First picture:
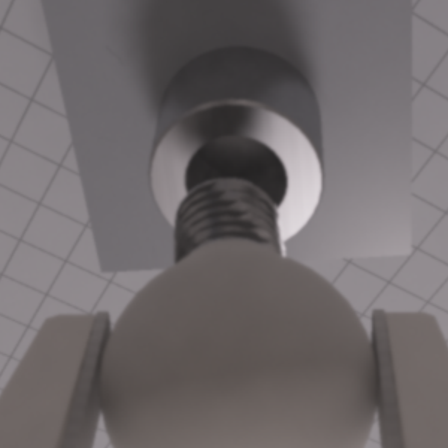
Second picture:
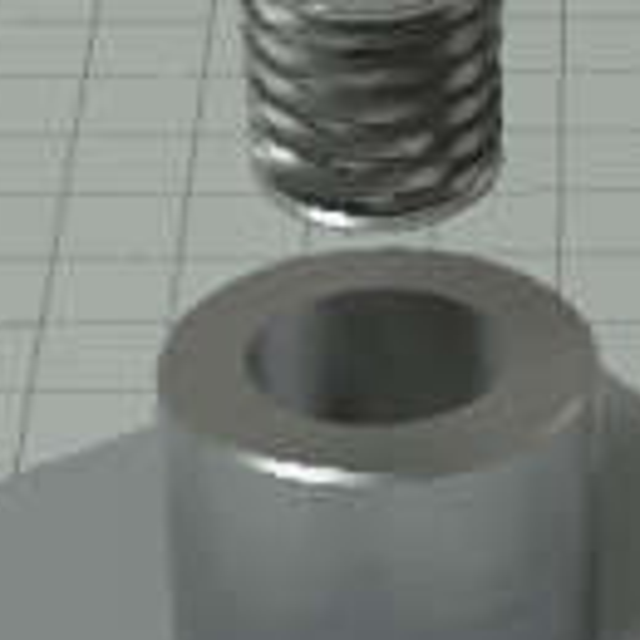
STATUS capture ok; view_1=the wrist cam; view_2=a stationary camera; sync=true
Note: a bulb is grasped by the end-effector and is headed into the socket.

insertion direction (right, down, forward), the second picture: [0.03, 0.75, 0.66]

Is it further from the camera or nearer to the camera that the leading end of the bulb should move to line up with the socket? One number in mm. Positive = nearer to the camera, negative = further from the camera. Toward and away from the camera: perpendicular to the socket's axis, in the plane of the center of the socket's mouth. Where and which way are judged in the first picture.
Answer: -0.6
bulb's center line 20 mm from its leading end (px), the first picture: (235, 337)
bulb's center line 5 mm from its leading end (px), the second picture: (373, 72)
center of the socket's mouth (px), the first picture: (236, 182)
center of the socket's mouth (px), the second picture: (377, 355)
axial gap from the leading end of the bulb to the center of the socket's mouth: 9.4 mm
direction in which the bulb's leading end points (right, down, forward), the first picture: [-0.10, -0.66, 0.74]
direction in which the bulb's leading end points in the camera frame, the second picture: [0.03, 0.68, 0.73]

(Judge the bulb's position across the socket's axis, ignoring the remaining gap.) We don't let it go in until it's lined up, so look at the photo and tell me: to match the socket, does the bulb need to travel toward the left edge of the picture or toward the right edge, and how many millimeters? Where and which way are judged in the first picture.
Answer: Toward the right edge, 0.8 mm

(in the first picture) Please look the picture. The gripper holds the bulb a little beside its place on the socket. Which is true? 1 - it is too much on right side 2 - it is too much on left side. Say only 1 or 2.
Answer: 2
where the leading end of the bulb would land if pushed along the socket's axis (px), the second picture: (382, 344)
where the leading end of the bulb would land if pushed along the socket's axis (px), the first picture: (229, 177)

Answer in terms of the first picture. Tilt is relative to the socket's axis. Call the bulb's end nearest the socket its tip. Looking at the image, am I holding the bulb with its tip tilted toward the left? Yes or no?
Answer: Yes

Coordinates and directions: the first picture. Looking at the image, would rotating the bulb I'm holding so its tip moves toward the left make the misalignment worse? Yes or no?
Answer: Yes
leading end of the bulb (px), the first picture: (226, 220)
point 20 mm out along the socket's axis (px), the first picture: (229, 280)

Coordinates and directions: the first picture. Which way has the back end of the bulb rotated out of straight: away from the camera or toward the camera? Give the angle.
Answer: Away from the camera, 2°

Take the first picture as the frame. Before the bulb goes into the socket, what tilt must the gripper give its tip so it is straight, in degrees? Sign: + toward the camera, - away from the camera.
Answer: -2°
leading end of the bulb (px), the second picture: (376, 165)
